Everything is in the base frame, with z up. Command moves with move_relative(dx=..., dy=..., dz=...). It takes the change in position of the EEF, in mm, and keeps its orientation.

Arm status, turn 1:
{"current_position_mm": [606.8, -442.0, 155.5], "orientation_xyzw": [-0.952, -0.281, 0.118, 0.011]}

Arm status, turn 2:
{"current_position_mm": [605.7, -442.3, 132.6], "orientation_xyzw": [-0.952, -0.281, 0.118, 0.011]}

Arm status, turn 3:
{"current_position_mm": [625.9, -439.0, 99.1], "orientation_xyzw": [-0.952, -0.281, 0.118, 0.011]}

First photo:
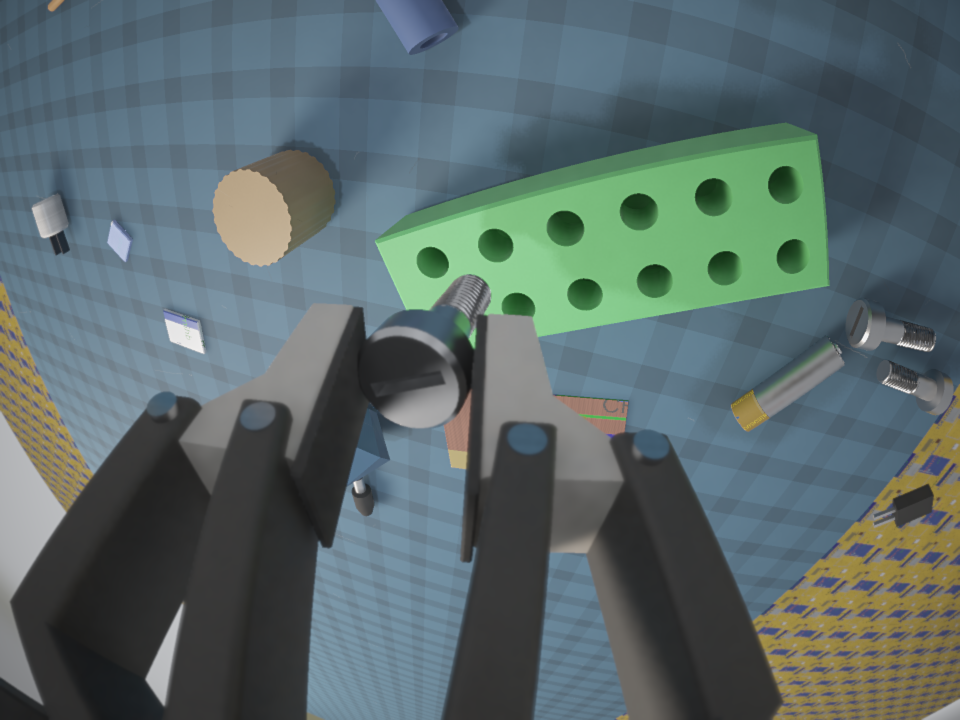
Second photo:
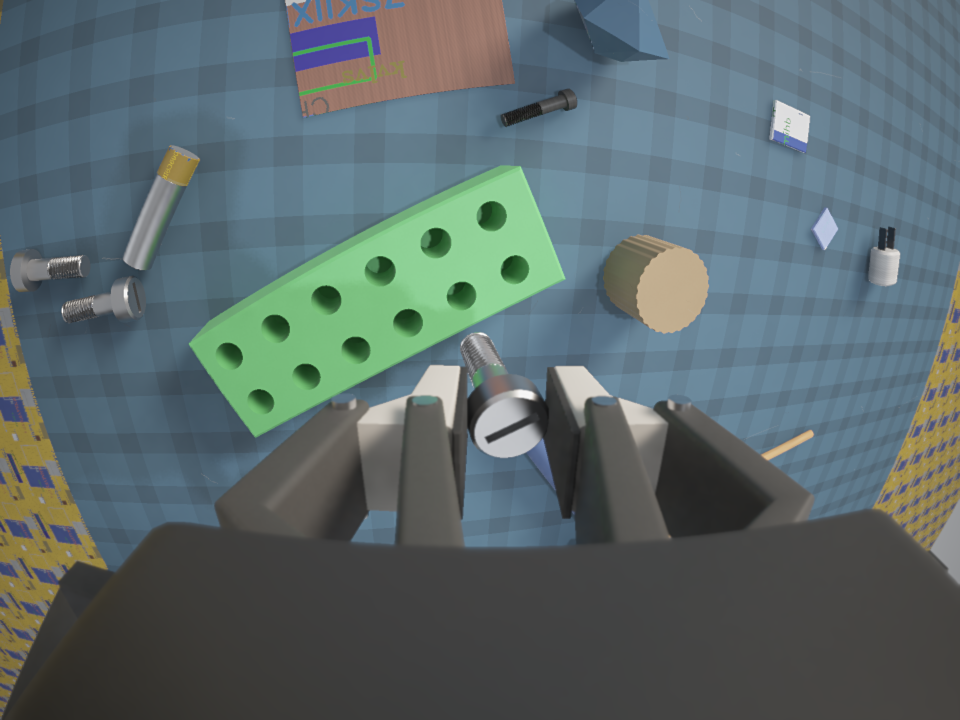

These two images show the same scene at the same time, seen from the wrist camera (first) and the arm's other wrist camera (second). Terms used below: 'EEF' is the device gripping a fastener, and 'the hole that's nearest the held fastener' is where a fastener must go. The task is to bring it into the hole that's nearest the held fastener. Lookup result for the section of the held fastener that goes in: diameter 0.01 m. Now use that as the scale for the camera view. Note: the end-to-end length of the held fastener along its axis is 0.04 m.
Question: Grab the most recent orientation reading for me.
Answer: [-0.952, -0.281, 0.118, 0.011]

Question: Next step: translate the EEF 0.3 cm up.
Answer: move_relative(dx=0.0, dy=0.0, dz=3.0)

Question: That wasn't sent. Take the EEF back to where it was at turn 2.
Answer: move_relative(dx=-20.2, dy=-3.3, dz=33.5)
